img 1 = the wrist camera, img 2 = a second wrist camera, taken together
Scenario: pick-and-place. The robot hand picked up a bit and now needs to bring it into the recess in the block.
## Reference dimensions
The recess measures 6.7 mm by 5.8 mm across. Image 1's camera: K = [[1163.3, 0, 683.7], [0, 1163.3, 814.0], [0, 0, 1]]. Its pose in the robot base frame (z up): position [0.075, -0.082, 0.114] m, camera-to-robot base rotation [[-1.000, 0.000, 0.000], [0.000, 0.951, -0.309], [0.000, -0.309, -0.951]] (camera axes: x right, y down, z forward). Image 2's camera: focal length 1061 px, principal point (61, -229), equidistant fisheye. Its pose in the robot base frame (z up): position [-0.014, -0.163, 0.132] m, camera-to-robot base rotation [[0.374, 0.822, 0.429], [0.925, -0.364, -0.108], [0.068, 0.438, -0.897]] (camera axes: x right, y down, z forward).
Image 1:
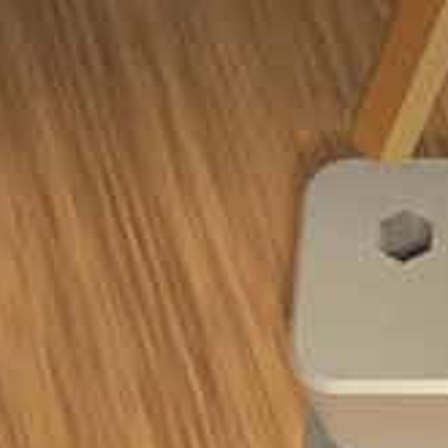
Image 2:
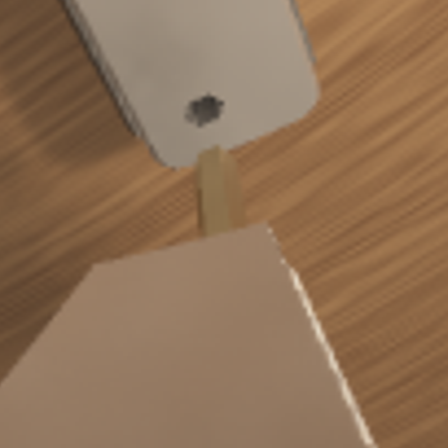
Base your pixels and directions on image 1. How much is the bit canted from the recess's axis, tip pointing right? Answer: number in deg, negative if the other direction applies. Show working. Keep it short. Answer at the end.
Tip at (379, 140)
10 mm back along its center line: (410, 61)
If it were straight, that would be at (350, 51)
The difference has a component of 55.2 px right
At about 11.24 px/mm, that's 55.2 / 11.24 = 4.9 mm
Its tail end leans asin(4.9 / 10) = 29° that way, so its tip points left
Answer: -29
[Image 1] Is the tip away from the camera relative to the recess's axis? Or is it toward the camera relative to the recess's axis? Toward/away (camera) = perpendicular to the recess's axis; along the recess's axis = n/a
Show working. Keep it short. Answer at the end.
Image 1: tip at (379, 140), recess at (405, 235)
Image 2: tip at (214, 164), recess at (204, 111)
Let g be the gap along the axis, d the offset away from image 1's camera, and s the offset to the right in image 1
s ≈ 0.5 mm
In image 1 it looks 8.4 mm out along the axis: 0.66 g + 0.76 d = 8.4
In image 2 it looks -1.4 mm across the axis (right is positive): -0.93 d - 0.36 s = -1.4
Solving: g = 11.2 mm, d = 1.3 mm
Answer: away
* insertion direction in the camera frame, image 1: [0.00, 0.22, 0.97]
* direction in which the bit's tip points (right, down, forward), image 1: [-0.50, 0.23, 0.83]
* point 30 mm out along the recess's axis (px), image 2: (259, 255)
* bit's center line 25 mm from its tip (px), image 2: (223, 226)
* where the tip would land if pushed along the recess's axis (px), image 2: (195, 114)
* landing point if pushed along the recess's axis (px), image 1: (406, 224)
